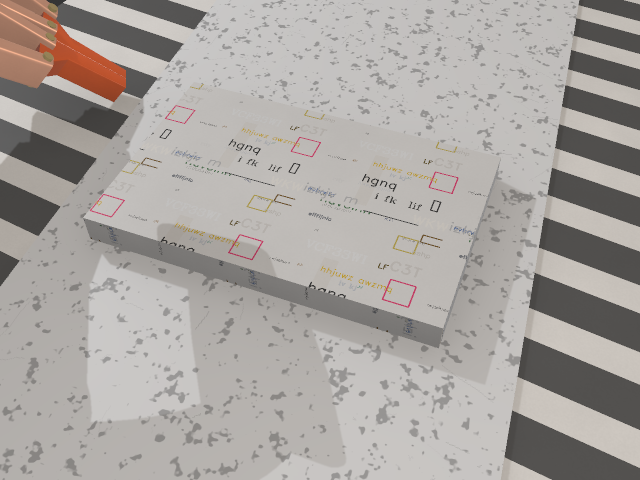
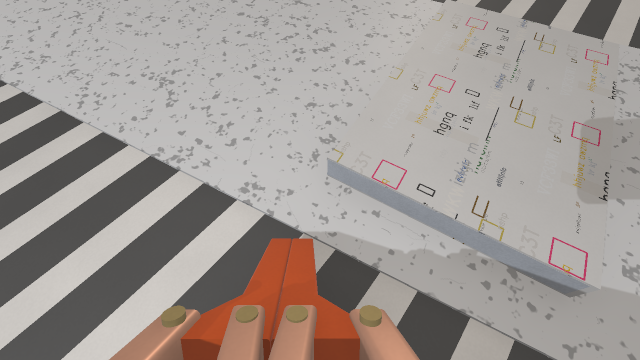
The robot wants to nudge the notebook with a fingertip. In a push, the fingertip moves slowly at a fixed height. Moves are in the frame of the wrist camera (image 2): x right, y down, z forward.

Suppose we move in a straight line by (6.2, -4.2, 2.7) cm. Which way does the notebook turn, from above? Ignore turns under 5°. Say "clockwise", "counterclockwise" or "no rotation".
no rotation

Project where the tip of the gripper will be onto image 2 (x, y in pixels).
(436, 142)

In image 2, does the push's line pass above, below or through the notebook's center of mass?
Through it
